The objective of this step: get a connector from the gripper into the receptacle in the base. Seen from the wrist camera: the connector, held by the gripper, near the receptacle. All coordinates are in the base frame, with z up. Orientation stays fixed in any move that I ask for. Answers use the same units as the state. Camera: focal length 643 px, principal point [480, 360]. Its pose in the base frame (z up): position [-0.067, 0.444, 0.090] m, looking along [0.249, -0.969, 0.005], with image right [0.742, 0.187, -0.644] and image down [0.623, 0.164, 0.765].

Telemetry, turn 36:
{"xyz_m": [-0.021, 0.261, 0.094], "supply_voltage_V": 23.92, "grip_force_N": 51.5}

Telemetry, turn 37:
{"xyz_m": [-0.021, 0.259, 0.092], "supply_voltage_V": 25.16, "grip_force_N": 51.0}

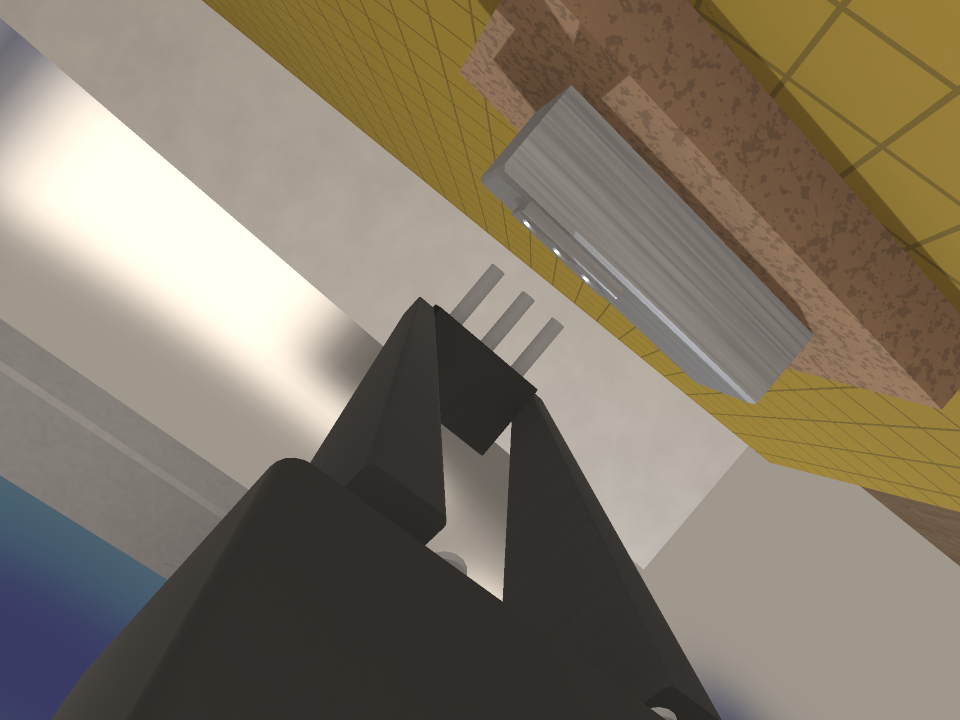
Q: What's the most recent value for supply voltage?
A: 25.16 V

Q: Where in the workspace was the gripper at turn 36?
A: [-0.021, 0.261, 0.094]

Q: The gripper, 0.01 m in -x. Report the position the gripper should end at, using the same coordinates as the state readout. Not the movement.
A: [-0.031, 0.259, 0.092]
